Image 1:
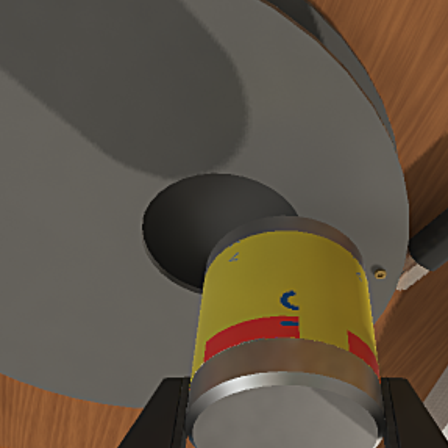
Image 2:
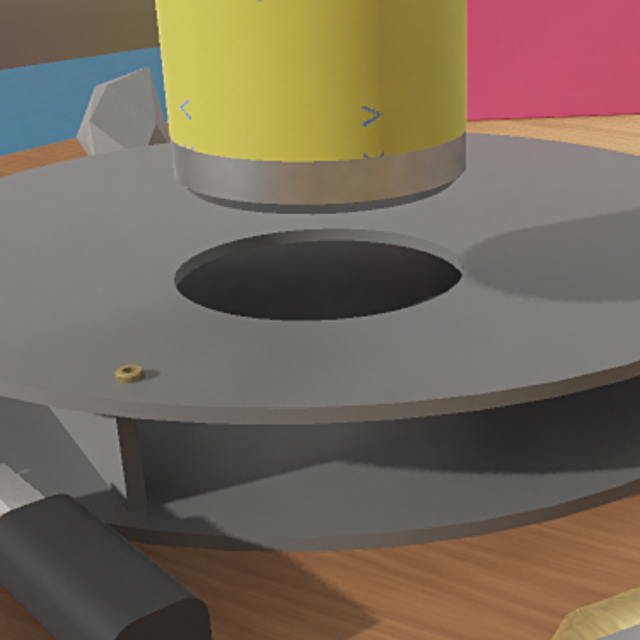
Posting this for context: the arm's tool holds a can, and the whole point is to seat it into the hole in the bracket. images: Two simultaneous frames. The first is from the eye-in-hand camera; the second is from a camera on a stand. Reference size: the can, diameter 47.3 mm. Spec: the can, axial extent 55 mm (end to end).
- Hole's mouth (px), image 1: (223, 242)
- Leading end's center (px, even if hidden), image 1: (285, 273)
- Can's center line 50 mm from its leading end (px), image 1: (285, 419)
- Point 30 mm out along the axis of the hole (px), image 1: (216, 308)
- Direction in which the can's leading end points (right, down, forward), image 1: [0.00, -0.72, 0.69]
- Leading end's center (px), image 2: (322, 178)
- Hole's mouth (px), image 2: (320, 269)
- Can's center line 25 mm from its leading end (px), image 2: (314, 18)
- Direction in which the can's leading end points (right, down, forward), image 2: [0.01, 0.91, 0.42]
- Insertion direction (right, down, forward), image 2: [0.01, 0.91, 0.42]
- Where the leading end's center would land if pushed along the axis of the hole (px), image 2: (329, 309)
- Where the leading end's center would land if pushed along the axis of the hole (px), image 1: (285, 224)

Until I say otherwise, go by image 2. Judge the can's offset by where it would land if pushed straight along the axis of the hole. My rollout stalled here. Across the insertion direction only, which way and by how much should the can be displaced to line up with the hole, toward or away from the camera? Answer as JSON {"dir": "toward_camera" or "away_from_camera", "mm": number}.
{"dir": "away_from_camera", "mm": 22}
